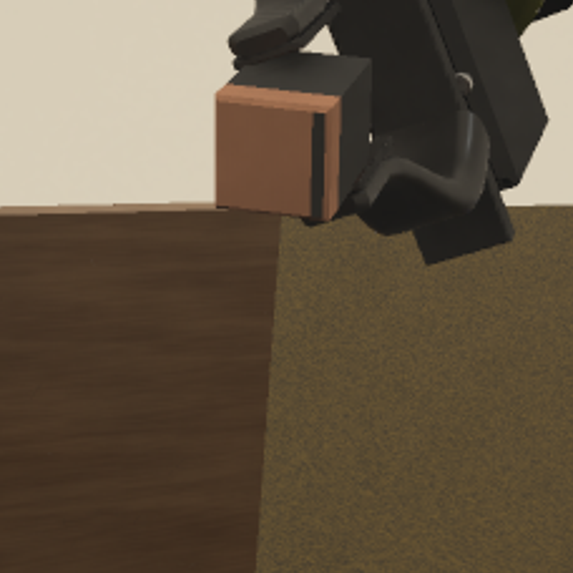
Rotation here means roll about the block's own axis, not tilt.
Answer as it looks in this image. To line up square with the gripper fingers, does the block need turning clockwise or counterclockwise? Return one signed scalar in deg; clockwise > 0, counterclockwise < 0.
-24.2

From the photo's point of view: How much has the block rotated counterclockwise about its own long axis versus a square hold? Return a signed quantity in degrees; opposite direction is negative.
-24.2
